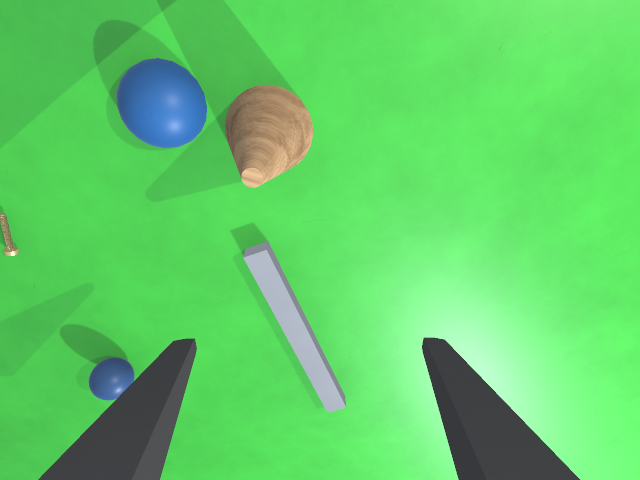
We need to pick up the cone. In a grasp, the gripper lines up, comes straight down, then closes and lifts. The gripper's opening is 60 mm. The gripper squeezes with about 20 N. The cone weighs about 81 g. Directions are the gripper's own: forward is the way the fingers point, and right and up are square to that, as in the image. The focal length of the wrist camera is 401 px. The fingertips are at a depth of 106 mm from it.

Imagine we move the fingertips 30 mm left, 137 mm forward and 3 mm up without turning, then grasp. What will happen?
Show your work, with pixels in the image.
Open fingertips: (202, 166) and (310, 166)
Their height above the table: 85 mm
Way in: clear.
The fingers overlap it by 15 mm from their tips.
Width at the pads: 18 mm
Once gripped, the pads press on it about 15° from head-on.
Weight: about 81 g
Center of mass: (265, 142), 1 mm horizontally from the middle of where it's gripped
The pads can hold that.
Answer: It's held firmly, and lifts cleanly.

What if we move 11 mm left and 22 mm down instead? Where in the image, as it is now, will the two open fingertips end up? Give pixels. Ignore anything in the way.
(168, 400) and (375, 399)

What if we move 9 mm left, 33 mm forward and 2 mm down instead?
(194, 279) and (371, 279)

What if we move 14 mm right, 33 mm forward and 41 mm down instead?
(267, 362) and (422, 361)

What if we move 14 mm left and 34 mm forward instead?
(179, 272) and (357, 272)

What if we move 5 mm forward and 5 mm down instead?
(202, 343) and (416, 342)

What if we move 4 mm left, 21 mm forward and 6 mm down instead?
(200, 311) and (390, 310)
